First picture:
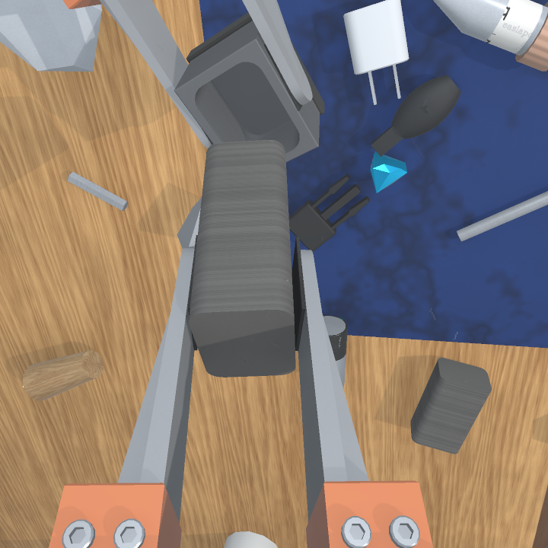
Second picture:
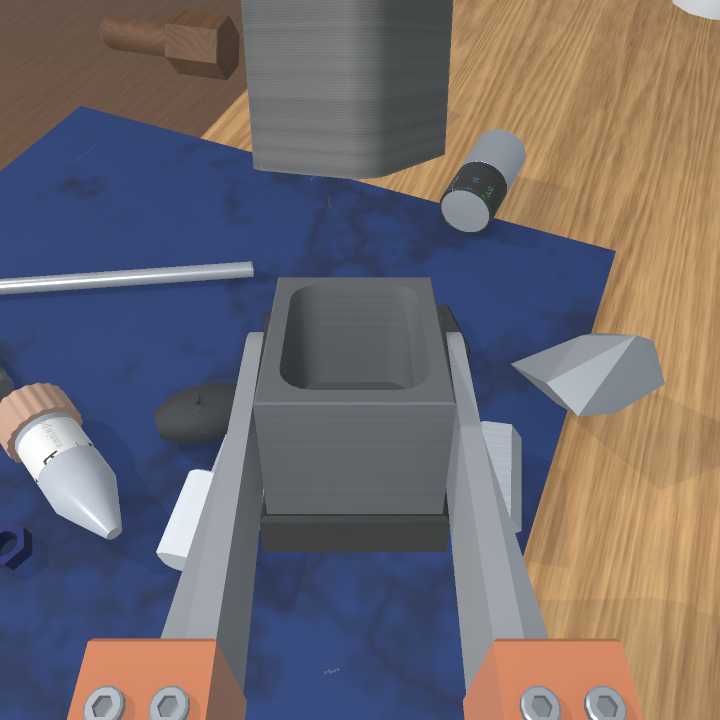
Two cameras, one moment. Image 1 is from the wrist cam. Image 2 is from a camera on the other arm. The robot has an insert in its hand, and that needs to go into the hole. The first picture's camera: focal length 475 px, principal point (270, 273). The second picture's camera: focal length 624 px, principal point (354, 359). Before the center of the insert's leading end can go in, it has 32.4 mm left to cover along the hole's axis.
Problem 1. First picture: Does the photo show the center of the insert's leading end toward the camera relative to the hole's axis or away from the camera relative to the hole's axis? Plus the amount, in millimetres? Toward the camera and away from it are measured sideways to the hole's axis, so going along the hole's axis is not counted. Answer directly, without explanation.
away, 5 mm
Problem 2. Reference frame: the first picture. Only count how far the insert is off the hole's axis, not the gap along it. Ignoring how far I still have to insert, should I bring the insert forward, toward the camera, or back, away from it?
I should bring it forward.
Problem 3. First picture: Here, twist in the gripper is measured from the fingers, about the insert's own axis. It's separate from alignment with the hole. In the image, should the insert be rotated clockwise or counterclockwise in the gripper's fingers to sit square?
clockwise
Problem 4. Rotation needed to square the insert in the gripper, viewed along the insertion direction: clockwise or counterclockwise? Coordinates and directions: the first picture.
Clockwise
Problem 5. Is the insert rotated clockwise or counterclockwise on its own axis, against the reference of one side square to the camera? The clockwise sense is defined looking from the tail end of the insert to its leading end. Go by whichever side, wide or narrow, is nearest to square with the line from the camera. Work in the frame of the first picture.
counterclockwise
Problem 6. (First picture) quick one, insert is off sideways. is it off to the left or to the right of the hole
to the right
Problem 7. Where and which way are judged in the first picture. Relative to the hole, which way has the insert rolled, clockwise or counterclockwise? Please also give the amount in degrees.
clockwise, 29 deg
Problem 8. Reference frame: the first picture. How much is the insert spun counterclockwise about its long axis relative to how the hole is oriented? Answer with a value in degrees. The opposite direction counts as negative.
-29
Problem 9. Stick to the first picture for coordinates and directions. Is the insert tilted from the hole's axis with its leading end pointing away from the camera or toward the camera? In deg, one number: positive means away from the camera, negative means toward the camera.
-7
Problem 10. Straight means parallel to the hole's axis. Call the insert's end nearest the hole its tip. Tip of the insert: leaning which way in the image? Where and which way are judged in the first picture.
Left
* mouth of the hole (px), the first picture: (248, 119)
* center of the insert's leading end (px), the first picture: (249, 183)
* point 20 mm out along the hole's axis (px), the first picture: (241, 146)
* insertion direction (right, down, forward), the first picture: [0.09, -0.69, 0.72]
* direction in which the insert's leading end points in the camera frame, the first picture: [-0.01, -0.79, 0.61]
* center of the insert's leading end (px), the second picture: (354, 159)
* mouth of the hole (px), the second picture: (354, 330)
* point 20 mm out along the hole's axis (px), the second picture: (354, 241)
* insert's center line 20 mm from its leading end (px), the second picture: (353, 36)
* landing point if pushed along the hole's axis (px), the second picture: (354, 310)
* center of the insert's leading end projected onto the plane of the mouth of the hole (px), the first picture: (259, 136)
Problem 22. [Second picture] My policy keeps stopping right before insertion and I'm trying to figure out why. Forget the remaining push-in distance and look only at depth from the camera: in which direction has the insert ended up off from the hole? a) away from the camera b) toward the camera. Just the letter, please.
a
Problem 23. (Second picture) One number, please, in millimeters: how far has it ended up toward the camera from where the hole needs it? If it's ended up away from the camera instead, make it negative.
-8 mm
